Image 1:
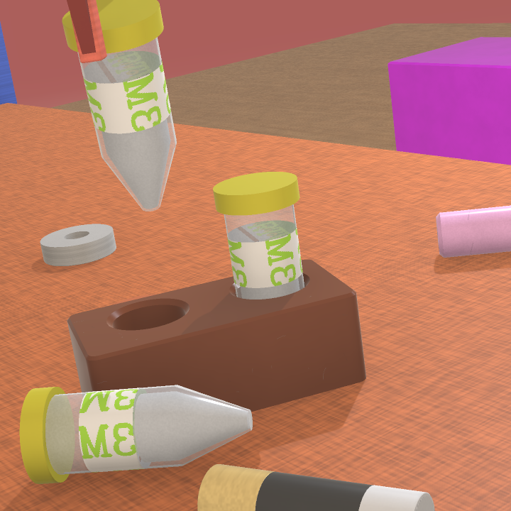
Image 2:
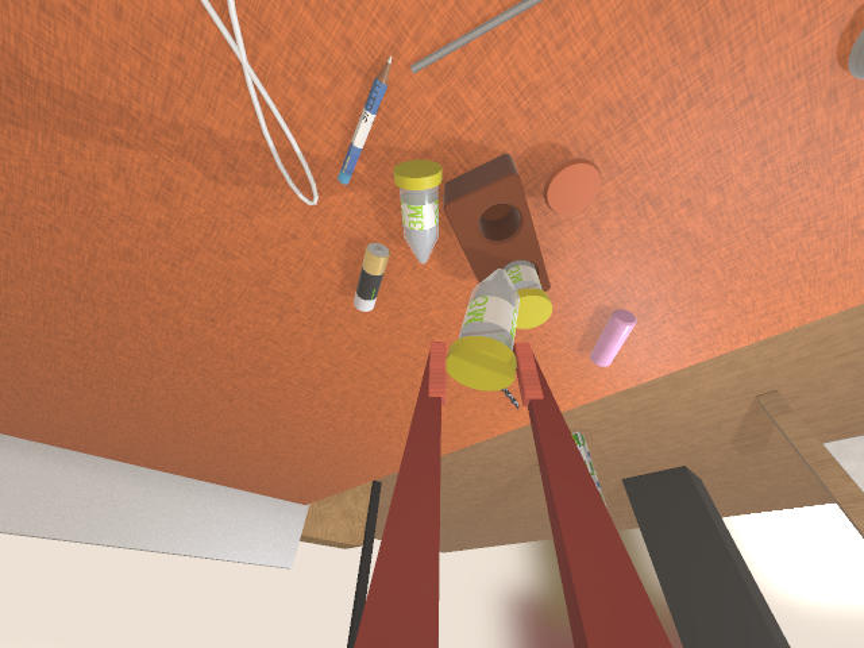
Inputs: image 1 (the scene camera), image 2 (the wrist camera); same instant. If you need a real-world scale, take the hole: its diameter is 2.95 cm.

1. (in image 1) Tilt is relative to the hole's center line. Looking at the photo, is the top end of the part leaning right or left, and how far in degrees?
Left, 2°
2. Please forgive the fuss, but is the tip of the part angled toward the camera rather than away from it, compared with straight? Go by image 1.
No
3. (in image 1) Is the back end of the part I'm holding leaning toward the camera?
Yes.
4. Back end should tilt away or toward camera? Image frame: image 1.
away
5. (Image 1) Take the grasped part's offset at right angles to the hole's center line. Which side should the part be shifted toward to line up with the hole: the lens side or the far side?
the far side
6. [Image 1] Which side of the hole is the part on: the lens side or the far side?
the lens side
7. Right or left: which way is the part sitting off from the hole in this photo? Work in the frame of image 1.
right
